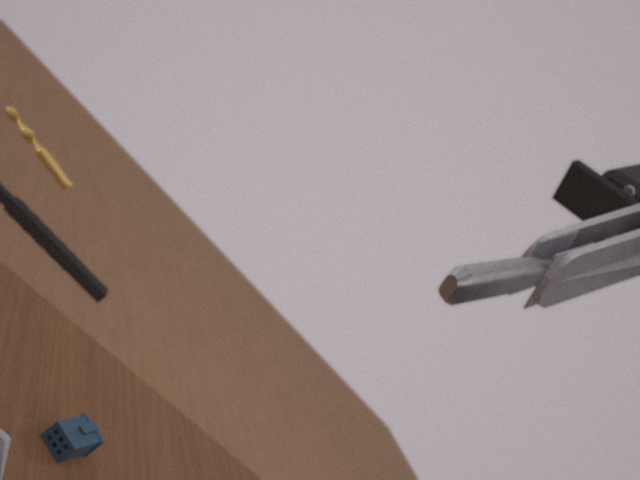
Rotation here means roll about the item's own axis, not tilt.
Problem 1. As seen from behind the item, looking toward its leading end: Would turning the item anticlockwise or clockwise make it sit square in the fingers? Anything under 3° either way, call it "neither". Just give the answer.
Clockwise
